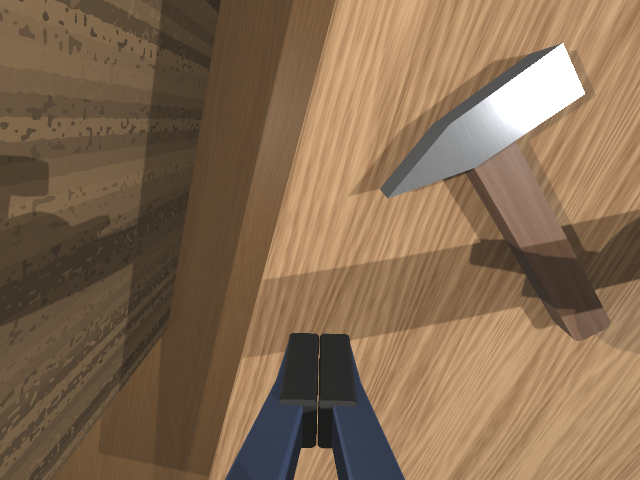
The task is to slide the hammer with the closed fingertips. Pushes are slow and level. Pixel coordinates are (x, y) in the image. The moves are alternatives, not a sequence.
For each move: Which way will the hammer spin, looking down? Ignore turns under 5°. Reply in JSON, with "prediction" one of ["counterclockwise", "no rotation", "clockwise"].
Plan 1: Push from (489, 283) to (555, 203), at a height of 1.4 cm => {"prediction": "counterclockwise"}
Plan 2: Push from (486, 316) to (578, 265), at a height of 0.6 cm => {"prediction": "counterclockwise"}
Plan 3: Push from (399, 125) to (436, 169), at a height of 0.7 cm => {"prediction": "counterclockwise"}
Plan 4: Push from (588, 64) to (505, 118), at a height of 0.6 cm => {"prediction": "no rotation"}
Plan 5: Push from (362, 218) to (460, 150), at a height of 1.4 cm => {"prediction": "clockwise"}
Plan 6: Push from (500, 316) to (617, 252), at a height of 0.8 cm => {"prediction": "counterclockwise"}
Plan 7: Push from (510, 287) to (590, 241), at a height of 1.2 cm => {"prediction": "counterclockwise"}
